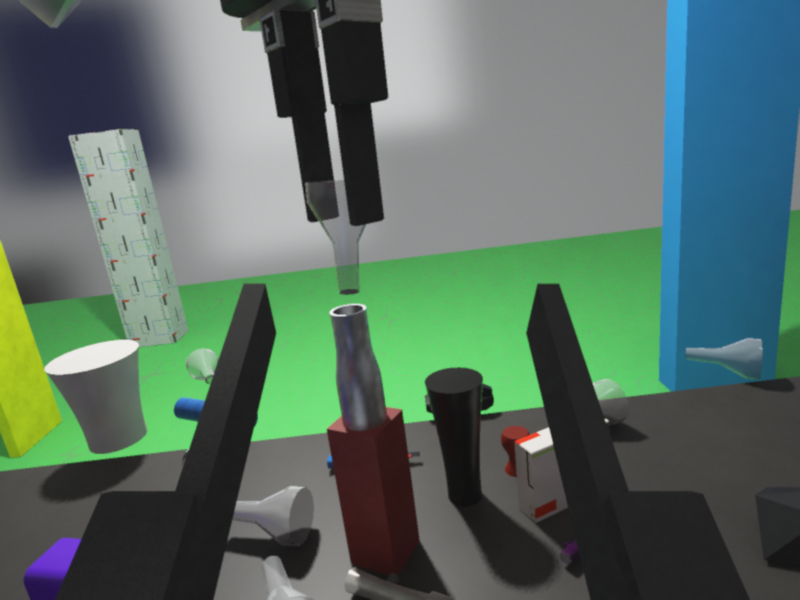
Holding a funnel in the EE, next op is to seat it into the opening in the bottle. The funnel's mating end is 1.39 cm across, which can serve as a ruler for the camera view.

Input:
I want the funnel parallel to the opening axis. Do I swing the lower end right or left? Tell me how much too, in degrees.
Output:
Right, 5°
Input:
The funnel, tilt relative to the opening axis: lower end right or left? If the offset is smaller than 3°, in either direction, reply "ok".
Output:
Left
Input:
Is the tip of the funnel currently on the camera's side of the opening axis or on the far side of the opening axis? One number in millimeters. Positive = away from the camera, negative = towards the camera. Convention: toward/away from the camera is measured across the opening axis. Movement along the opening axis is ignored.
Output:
+1
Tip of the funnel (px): (349, 292)
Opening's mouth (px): (347, 309)
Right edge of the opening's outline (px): (363, 307)
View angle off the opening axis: 73°
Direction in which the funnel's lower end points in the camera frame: [0.05, 0.97, 0.24]
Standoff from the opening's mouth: 9 mm
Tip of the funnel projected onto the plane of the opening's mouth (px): (351, 308)
